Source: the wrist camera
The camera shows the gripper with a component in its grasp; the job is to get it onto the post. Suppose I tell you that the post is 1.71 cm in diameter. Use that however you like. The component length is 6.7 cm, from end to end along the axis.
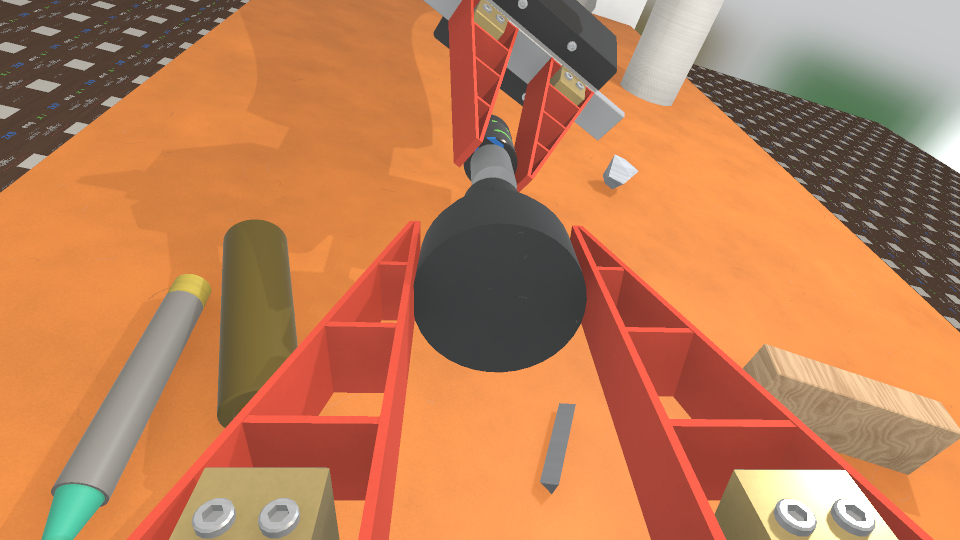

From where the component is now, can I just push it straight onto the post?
No. Tilt the component's back end 2 deg away from the viewer, pivoting on its leading end. Shift the component 2 mm to the right and 2 mm toward the viewer. Then slide it straight on.
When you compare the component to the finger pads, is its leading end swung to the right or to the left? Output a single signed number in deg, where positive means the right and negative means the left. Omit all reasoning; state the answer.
2
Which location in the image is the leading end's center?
[492, 205]
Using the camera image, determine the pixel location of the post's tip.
[494, 187]
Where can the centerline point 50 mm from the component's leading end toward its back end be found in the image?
[496, 271]
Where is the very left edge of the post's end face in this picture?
[472, 191]
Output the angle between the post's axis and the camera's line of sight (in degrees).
22 deg
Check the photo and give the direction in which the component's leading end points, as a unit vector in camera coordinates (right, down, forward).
[-0.01, -0.48, 0.88]
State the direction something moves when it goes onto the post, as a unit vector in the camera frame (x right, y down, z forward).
[-0.03, -0.51, 0.86]
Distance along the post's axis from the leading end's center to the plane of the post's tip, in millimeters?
11 mm
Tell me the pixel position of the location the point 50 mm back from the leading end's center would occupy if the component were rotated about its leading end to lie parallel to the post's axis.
[501, 276]
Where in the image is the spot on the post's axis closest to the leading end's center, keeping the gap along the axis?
[496, 199]
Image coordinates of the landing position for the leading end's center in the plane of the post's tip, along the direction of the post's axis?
[490, 194]
